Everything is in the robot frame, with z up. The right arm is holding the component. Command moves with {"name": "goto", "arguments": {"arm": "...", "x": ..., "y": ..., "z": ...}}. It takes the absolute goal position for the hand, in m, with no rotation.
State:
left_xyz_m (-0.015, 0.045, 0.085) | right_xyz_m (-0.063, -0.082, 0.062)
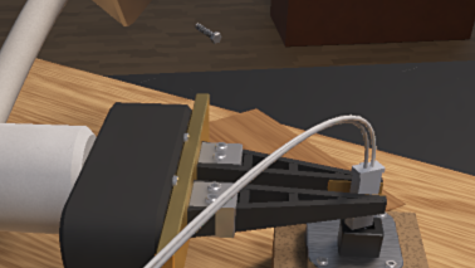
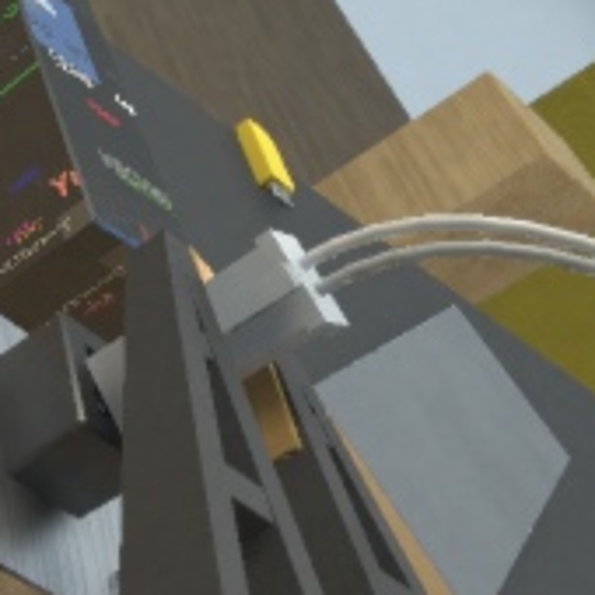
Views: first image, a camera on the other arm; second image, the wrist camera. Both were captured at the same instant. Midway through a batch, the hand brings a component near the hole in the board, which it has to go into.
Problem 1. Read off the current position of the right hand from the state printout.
(-0.063, -0.082, 0.062)
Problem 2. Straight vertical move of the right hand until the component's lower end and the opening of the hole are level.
{"name": "goto", "arguments": {"arm": "right", "x": -0.063, "y": -0.082, "z": 0.062}}
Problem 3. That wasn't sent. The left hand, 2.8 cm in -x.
{"name": "goto", "arguments": {"arm": "left", "x": -0.043, "y": 0.045, "z": 0.085}}
